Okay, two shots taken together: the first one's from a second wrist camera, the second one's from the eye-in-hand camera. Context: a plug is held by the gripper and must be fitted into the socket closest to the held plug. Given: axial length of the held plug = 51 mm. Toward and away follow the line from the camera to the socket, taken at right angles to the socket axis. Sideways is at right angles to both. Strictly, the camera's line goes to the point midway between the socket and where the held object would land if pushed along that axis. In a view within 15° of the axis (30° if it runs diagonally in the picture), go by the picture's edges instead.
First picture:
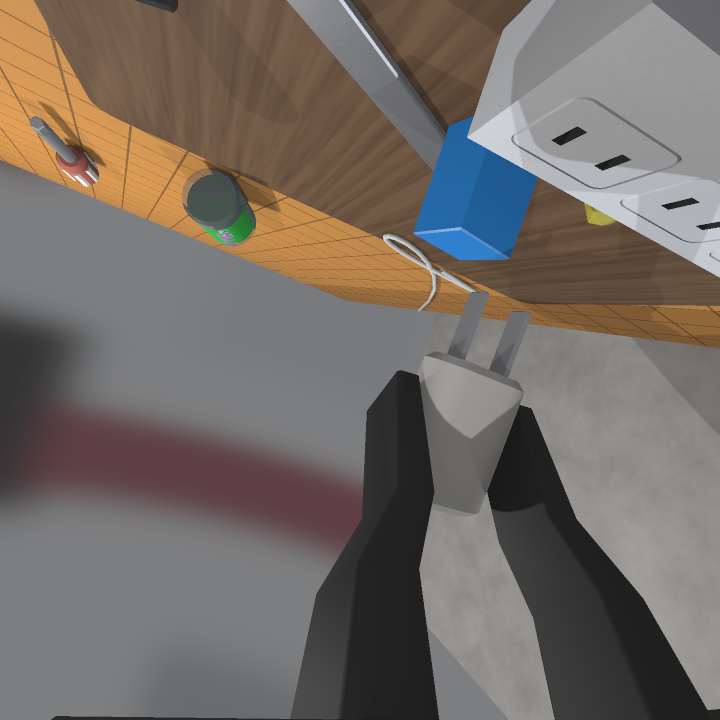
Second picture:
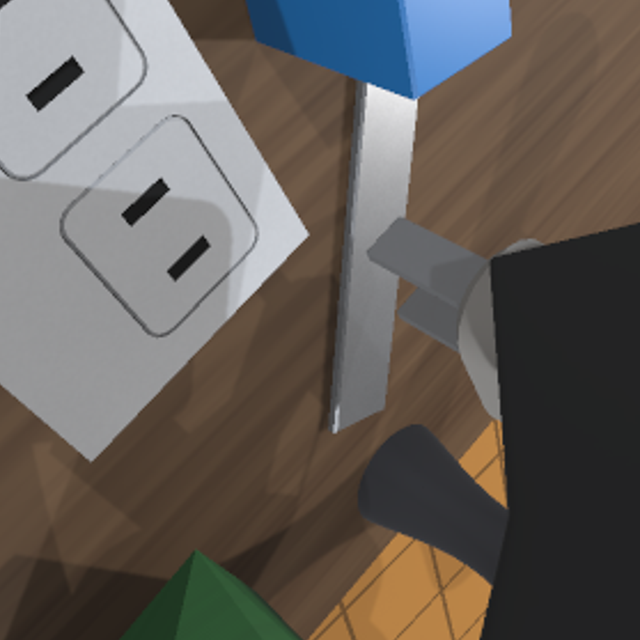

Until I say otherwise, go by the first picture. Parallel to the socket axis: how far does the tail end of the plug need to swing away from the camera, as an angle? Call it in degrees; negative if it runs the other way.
1
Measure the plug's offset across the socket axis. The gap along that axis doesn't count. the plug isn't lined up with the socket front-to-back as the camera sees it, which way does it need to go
forward, toward the camera
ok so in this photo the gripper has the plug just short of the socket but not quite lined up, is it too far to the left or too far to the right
too far to the left
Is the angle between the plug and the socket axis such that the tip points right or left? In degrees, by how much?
Right, 2 degrees
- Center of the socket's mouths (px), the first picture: (590,149)
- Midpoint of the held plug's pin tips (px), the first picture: (501,302)
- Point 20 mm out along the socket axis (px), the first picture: (560,238)
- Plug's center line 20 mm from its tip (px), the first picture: (472,379)
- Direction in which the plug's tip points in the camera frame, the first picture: [0.35, -0.94, -0.01]
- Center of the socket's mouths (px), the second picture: (168,231)
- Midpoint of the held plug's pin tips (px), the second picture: (397,267)
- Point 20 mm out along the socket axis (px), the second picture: (255,285)
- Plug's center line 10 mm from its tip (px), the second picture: (457,300)
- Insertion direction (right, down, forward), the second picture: [-0.71, -0.35, 0.61]
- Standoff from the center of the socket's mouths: 3.48 cm
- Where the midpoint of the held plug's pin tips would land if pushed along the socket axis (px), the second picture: (230,179)
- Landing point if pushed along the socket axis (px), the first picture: (547,165)
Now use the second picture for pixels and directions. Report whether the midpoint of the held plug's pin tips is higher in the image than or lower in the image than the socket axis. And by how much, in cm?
Higher, 1.08 cm
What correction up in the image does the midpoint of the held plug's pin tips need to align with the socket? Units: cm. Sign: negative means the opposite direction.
-1.08
